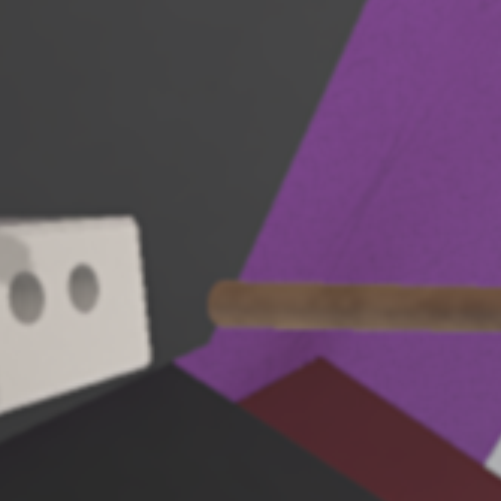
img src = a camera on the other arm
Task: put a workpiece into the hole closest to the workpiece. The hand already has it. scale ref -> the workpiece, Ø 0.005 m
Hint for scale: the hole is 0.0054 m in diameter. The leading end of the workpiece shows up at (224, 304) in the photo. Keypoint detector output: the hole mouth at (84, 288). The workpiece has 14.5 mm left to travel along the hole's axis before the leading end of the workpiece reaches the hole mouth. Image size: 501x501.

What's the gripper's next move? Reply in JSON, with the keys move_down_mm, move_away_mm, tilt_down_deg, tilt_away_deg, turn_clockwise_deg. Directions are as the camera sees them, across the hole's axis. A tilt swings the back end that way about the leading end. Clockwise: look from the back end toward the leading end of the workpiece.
{"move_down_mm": -2.0, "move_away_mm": 2.2, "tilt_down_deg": -2, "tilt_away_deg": 10, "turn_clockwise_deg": 0}
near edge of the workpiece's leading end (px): (208, 304)
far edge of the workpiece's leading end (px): (239, 303)
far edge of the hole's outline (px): (99, 288)
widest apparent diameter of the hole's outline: 50 px
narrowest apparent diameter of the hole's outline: 31 px
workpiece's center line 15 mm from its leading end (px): (363, 306)
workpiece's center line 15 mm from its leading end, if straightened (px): (374, 301)
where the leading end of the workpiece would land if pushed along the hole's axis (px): (71, 307)
